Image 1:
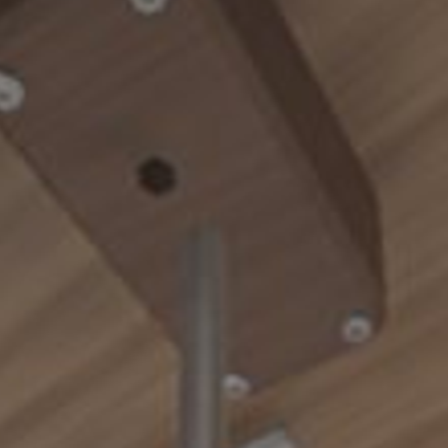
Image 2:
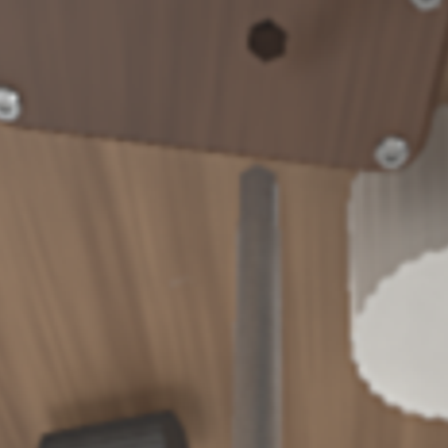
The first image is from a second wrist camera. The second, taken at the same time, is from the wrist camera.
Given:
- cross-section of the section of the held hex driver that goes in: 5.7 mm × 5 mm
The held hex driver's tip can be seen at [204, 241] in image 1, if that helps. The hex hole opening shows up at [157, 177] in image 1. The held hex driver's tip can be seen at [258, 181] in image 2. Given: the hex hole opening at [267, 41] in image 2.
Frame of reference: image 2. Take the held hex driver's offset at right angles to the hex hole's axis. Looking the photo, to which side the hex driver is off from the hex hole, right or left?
Left
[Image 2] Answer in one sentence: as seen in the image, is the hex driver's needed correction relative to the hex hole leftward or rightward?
Its needed correction is rightward.
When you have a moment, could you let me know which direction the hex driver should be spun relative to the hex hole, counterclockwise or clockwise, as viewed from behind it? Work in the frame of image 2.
Clockwise
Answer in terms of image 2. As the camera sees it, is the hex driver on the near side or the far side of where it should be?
the far side
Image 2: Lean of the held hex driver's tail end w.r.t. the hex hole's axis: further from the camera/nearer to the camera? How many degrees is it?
0.0 deg
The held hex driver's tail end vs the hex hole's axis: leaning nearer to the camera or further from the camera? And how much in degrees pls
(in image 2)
0.0 deg
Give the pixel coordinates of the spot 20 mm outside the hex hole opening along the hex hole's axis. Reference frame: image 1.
[153, 283]
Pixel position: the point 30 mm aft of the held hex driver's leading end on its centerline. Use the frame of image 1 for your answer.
[202, 421]
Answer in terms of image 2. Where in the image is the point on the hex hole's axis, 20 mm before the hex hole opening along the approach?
[266, 145]
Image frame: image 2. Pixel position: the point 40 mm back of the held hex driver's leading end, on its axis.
[256, 414]
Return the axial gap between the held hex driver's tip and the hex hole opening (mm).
16.8 mm
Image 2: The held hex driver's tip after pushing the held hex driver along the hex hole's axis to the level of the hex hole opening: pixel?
[259, 96]
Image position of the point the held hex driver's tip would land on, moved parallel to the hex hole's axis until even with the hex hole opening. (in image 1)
[205, 151]
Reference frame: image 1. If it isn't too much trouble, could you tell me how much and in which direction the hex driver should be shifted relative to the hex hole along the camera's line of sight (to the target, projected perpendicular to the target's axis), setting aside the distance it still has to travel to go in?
4.2 mm away from the camera
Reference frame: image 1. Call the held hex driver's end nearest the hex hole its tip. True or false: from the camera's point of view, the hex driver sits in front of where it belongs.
True
